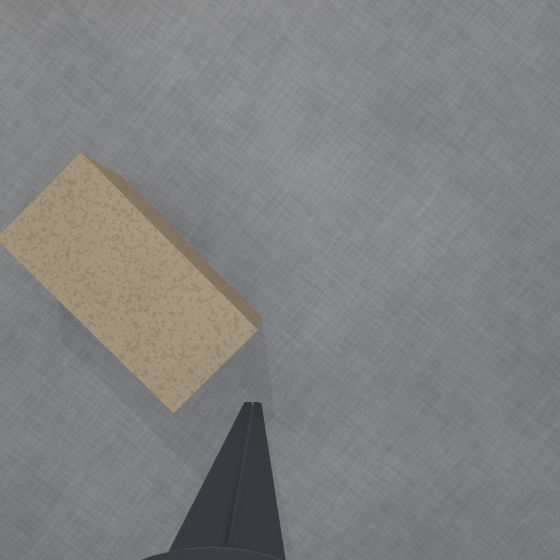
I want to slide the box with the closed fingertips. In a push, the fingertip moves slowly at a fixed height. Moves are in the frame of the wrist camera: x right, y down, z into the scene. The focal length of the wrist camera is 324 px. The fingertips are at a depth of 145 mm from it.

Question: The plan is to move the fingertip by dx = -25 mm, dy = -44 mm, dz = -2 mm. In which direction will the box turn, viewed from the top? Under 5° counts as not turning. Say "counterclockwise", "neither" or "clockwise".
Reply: counterclockwise

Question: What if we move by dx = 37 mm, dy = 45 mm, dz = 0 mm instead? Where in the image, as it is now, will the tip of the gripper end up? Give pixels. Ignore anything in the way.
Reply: [334, 511]

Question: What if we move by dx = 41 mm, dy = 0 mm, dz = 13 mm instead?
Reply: [339, 400]

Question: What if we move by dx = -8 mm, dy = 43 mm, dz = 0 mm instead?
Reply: [235, 507]

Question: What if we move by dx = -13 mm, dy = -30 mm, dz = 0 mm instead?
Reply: [224, 344]
